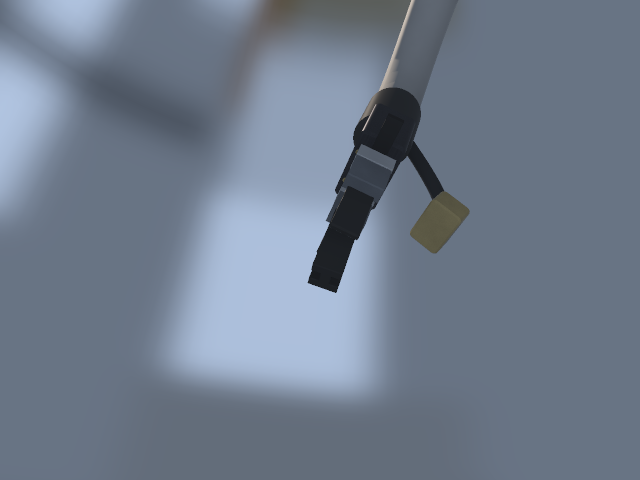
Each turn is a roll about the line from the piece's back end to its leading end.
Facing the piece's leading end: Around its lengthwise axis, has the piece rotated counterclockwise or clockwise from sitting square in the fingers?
counterclockwise

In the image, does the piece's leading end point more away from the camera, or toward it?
toward
